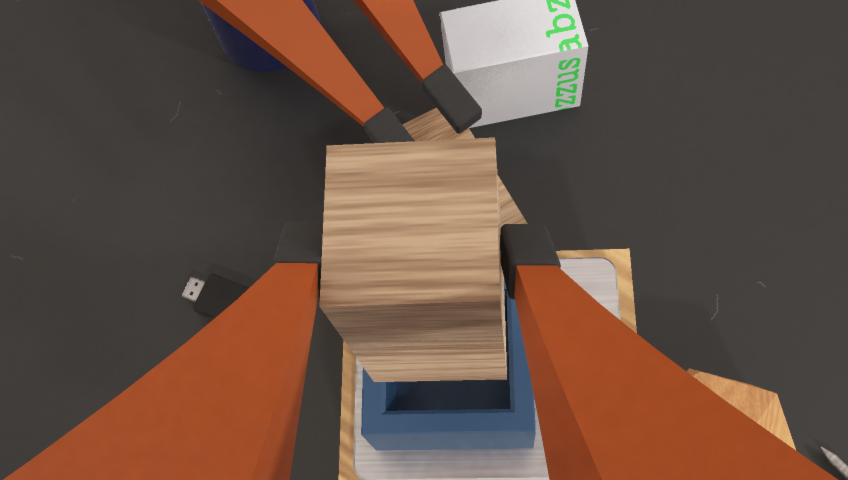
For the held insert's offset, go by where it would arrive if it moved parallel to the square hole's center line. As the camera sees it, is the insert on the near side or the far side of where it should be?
the far side
